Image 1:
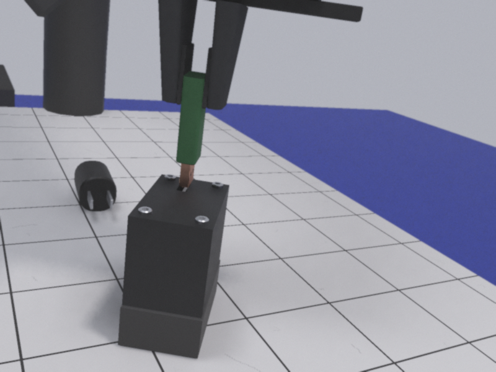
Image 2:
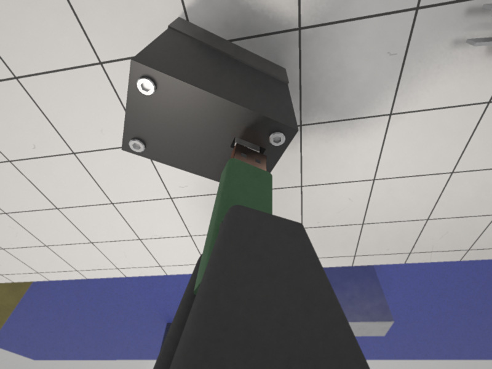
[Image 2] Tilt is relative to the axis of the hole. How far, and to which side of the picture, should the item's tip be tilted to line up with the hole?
3° to the left
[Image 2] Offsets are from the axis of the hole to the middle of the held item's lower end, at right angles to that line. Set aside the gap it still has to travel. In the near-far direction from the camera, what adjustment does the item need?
Move it nearer the camera.
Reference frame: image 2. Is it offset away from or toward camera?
Away
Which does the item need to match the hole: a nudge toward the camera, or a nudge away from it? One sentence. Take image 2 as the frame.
It needs a nudge toward the camera.
